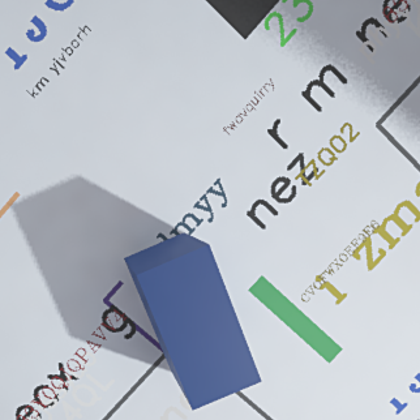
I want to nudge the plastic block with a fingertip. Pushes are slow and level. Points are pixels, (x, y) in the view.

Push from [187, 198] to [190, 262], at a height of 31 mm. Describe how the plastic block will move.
It slides along with almost no turn.

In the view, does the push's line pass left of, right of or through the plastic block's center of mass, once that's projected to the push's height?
Through it

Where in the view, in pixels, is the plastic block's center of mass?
[188, 315]

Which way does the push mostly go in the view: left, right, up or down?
down
